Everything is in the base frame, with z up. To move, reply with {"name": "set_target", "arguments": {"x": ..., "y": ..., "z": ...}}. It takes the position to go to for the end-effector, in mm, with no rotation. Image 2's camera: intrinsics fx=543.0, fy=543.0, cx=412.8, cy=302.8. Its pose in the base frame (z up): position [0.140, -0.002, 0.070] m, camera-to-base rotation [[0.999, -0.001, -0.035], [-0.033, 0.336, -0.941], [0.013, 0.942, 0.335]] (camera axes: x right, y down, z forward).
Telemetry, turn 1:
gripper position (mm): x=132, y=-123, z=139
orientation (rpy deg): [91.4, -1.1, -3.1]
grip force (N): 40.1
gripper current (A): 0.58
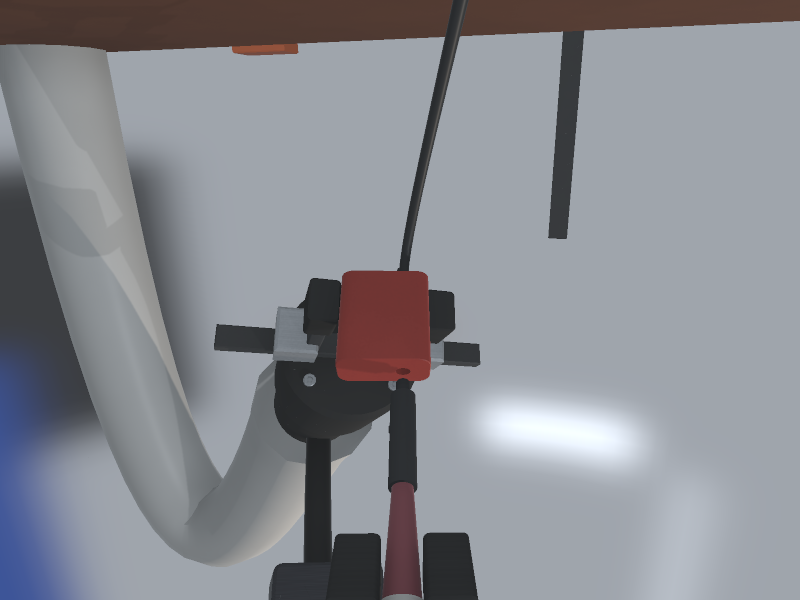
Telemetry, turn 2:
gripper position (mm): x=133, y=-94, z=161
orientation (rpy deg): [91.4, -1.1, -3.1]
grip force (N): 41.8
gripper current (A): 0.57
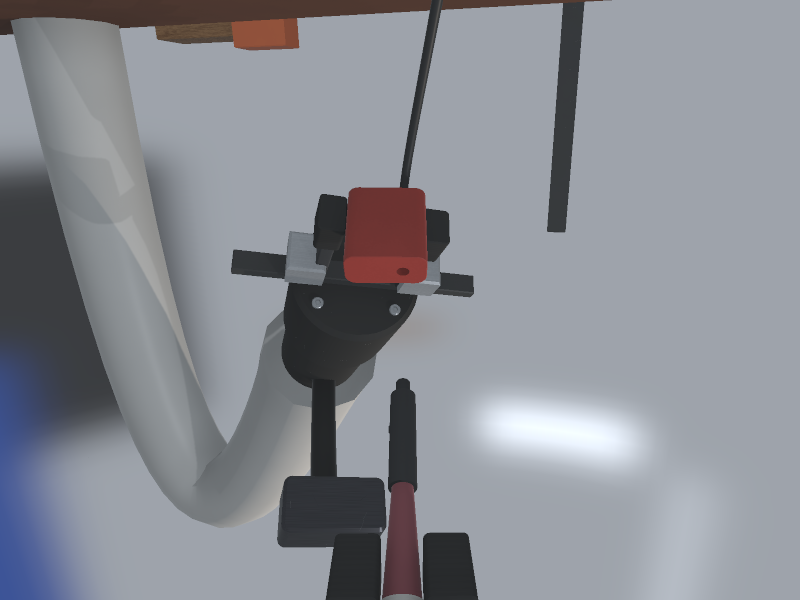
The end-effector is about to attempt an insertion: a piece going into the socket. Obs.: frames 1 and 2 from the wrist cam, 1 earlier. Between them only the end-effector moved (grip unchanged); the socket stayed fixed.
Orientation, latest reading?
[91.4, -1.1, -3.1]
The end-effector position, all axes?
x=133, y=-94, z=161
